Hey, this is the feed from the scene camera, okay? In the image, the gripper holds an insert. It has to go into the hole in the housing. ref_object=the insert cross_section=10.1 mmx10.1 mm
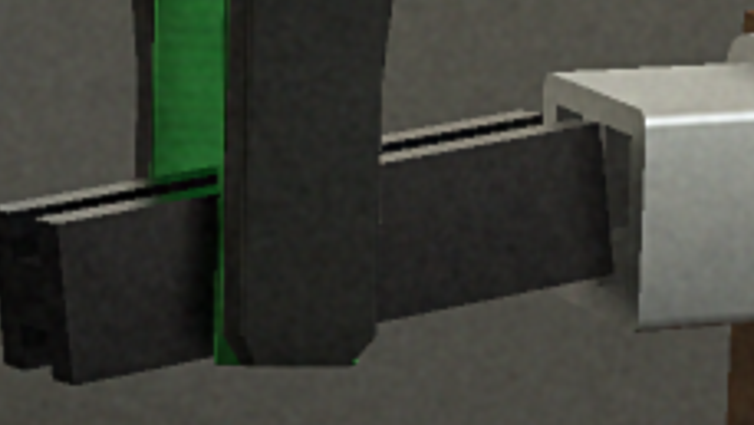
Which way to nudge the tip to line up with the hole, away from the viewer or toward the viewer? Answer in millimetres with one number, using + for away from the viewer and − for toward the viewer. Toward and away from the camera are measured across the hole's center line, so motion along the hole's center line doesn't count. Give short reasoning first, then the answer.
Tip at (565, 191), hole at (590, 200)
Gap along the axis ≈ 1.1 mm
Pushed straight in, it lands at (580, 190)
Its miss has a component of 8.5 px away from the viewer
Scale that way ≈ 6.76 px/mm
Offset = 8.5 / 6.76 = 1.3 mm
Answer: -1.3
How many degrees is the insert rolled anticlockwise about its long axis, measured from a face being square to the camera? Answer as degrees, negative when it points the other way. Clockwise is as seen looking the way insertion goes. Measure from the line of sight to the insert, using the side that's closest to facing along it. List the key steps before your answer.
Across its tip, its midline runs from (558, 116) to (573, 266)
Square to the camera, that would run from (551, 116) to (580, 266)
So it's rolled about 11° clockwise
Answer: -11
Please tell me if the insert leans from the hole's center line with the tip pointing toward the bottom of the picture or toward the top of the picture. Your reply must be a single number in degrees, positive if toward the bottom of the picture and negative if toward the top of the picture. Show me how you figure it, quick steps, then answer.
Tip at (565, 191)
30 mm back along its center line: (169, 268)
If it were straight, that would be at (148, 217)
The difference has a component of 51.5 px toward the bottom of the picture
At about 15.77 px/mm, that's 51.5 / 15.77 = 3.3 mm
Its tail end leans asin(3.3 / 30) = 6° that way, so its tip points toward the top of the picture
Answer: -6
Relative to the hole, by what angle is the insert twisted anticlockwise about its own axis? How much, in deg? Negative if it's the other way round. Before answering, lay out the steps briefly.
Across its tip, its midline runs from (558, 116) to (573, 266)
Matched to the hole, that would run from (563, 117) to (568, 264)
So it's rolled about 6° anticlockwise
Answer: +6
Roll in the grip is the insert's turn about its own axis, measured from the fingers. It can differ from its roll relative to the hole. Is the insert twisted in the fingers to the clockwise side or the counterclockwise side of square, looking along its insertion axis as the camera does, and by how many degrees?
the clockwise side, 4 degrees
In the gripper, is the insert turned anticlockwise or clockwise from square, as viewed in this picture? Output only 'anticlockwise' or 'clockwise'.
clockwise
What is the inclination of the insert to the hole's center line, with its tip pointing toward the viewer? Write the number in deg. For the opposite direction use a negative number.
-5
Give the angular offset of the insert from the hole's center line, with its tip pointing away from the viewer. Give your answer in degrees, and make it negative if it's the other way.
+5
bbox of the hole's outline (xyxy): [550, 107, 631, 295]
